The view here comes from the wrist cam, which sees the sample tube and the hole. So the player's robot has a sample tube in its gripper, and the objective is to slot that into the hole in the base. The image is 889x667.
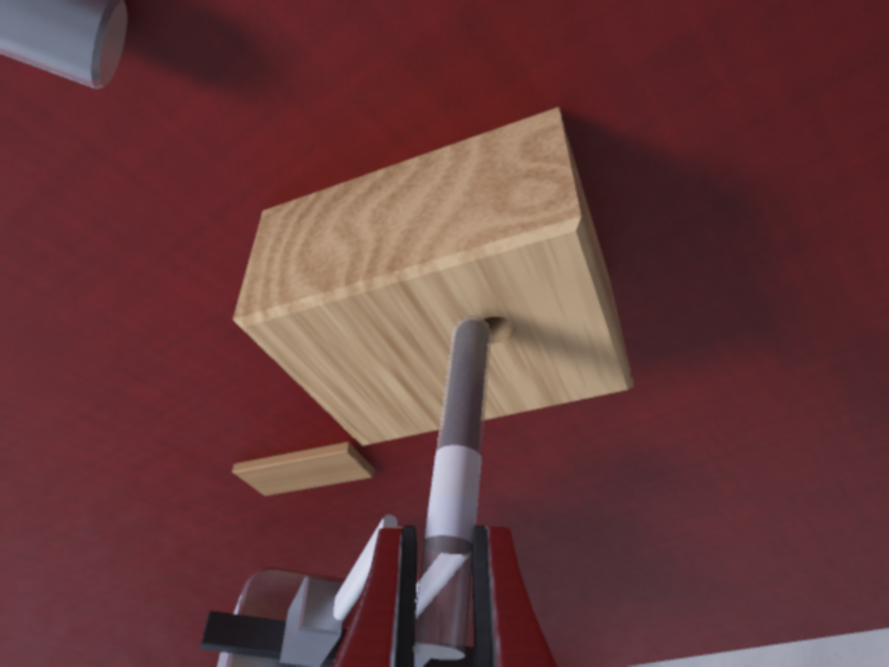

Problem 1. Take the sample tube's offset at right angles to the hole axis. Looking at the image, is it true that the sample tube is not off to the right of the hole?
Yes
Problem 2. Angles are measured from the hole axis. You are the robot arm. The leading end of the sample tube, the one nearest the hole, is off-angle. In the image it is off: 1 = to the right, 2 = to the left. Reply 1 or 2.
1
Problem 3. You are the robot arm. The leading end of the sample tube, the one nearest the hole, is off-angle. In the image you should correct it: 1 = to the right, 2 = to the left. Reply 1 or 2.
2
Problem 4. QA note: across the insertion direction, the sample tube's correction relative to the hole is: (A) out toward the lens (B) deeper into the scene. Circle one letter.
B
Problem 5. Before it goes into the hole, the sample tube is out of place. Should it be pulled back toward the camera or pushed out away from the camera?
Pushed out
